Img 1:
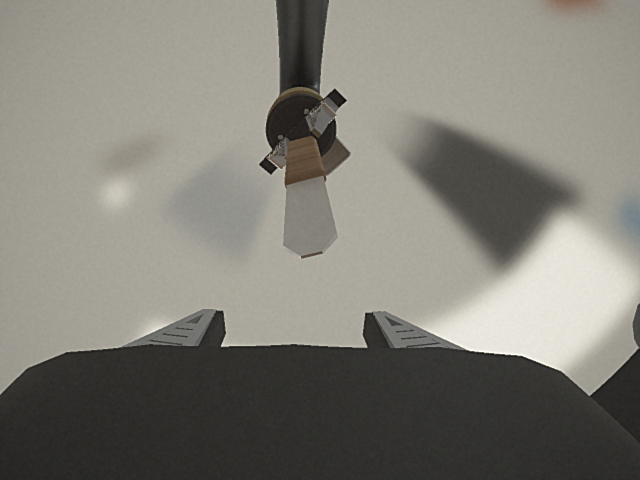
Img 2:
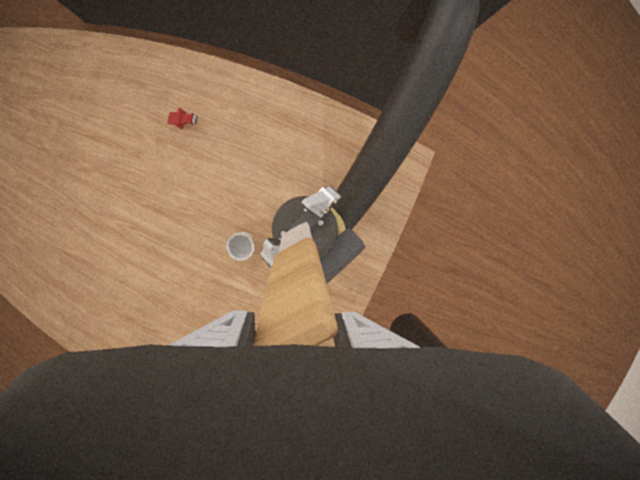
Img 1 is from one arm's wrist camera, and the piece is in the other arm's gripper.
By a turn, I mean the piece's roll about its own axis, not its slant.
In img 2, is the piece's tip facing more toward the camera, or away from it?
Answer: Away
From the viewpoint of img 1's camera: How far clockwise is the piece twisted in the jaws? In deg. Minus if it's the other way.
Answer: 31
